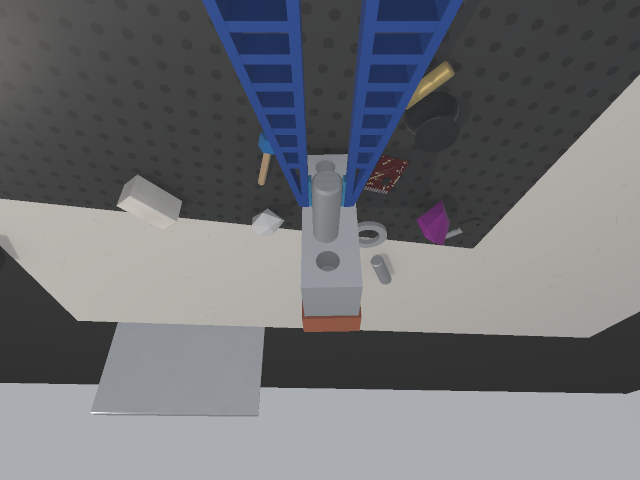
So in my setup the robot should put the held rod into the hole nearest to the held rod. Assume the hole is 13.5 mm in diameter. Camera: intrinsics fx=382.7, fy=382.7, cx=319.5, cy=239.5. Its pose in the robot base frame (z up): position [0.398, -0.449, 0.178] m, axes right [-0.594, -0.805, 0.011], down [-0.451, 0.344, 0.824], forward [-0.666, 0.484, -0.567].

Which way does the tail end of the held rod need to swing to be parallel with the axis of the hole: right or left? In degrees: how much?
1 degree left

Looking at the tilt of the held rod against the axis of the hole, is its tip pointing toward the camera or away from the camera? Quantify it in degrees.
6 degrees away

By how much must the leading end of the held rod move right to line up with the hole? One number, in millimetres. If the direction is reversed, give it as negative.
0.9

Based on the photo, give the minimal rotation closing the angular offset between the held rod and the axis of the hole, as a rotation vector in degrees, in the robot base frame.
[4, 5, 1]

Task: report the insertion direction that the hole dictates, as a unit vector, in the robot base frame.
[-0.82, 0.57, 0.00]

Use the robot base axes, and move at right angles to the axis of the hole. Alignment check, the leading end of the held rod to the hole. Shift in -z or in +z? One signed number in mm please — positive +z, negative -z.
-0.5

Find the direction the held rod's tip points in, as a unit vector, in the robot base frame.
[-0.80, 0.59, -0.11]
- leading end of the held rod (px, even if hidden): (325, 232)
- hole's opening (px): (327, 260)
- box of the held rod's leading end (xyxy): [315, 223, 336, 242]
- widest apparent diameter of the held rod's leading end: 21 px
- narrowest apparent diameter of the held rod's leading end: 18 px
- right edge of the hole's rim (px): (339, 260)
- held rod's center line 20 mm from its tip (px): (326, 211)
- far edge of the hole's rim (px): (327, 250)
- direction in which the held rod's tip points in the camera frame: [0.00, 0.47, 0.88]
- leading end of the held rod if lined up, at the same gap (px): (327, 232)
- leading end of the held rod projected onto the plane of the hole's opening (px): (326, 261)
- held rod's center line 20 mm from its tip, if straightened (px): (325, 207)
